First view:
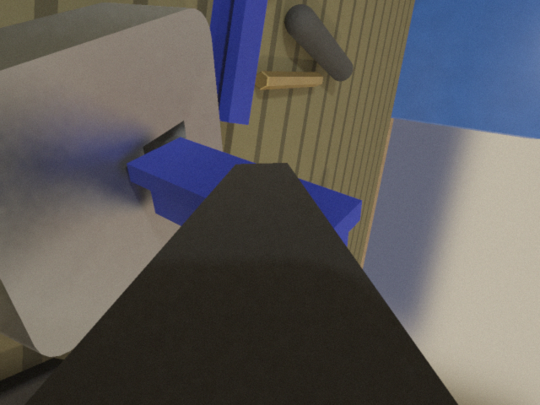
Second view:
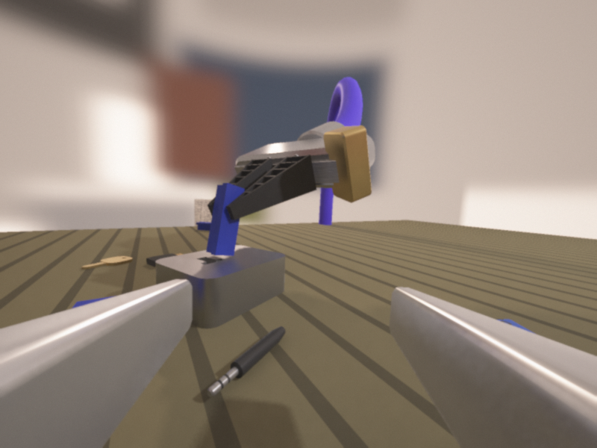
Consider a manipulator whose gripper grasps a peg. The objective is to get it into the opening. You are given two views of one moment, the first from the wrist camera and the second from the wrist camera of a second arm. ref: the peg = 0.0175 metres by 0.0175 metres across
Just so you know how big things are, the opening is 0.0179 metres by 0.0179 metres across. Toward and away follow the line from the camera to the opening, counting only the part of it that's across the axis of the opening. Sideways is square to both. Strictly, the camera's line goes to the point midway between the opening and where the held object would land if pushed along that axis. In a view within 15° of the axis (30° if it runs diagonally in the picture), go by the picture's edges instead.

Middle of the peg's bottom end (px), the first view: (160, 179)
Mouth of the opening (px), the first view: (169, 162)
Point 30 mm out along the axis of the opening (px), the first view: (266, 184)
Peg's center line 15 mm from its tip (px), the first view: (201, 197)
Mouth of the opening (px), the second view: (208, 259)
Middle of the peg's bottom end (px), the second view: (217, 253)
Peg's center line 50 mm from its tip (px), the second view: (227, 189)
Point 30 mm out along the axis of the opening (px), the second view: (208, 219)
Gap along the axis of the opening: 3 mm
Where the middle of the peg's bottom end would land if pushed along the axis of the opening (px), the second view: (217, 257)
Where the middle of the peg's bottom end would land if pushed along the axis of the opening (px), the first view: (151, 177)
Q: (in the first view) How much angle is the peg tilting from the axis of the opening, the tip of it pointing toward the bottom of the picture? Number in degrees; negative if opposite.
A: -7
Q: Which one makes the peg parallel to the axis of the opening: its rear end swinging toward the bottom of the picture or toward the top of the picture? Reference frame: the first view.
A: Up
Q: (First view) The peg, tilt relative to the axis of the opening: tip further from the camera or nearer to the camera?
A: Further
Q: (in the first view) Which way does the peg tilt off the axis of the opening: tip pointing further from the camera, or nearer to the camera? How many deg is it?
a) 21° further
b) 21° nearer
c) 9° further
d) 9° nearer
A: c
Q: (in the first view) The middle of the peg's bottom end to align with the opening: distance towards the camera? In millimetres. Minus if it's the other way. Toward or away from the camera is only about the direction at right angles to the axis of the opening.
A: -6
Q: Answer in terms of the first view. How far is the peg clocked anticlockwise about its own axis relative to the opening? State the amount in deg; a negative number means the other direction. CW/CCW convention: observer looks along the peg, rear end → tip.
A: 0
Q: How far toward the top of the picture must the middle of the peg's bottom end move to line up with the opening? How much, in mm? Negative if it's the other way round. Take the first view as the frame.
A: 5
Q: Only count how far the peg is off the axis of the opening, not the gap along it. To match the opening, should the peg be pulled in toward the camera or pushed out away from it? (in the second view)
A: Pulled in
